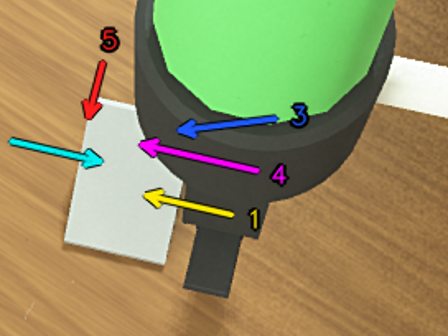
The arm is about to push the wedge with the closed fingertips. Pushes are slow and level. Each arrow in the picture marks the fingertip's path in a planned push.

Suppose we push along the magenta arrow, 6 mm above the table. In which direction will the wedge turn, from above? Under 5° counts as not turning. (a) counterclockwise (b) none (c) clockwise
a
